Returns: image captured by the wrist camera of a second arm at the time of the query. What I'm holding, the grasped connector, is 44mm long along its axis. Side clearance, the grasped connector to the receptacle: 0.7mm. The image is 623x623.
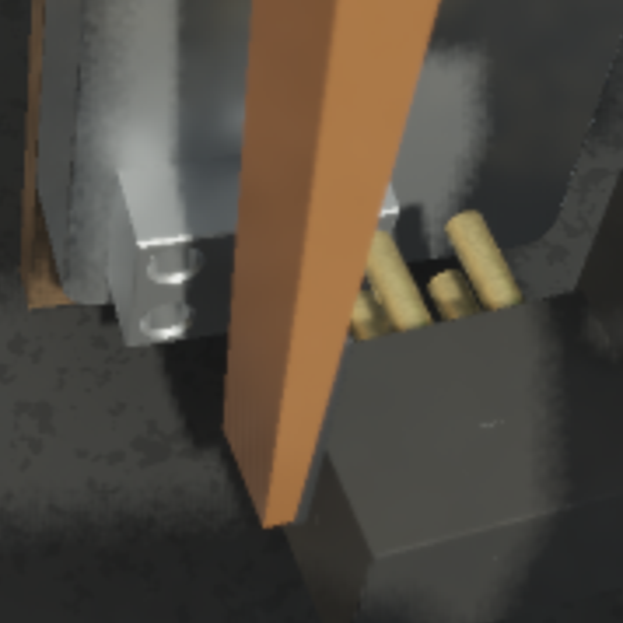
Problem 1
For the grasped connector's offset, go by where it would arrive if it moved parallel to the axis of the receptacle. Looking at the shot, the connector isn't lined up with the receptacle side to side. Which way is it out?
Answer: Right

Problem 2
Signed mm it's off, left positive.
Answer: -12.9 mm

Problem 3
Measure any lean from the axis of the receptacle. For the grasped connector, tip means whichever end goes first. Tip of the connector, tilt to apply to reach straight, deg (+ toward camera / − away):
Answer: -2°

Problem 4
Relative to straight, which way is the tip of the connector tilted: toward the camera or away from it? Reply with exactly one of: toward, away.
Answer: toward

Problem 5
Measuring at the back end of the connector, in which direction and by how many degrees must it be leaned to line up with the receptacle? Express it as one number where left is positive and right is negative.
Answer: +5°

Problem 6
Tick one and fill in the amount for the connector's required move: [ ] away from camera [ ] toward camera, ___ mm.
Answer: Away from camera, 11.2 mm

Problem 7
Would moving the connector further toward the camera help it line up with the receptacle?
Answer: No

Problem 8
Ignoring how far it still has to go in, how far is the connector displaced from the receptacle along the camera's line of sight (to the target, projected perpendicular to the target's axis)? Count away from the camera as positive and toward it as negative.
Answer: -11.2 mm
